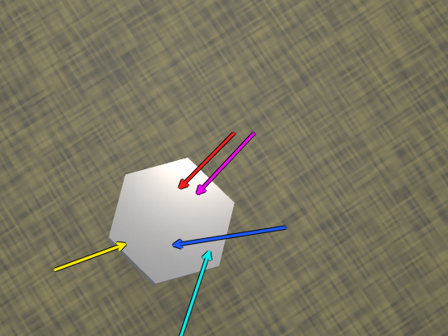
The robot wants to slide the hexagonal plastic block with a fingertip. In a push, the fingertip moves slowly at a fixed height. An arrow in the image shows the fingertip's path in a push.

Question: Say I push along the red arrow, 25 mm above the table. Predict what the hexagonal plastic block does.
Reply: It slides, and turns counterclockwise by about 20° (seen from above).
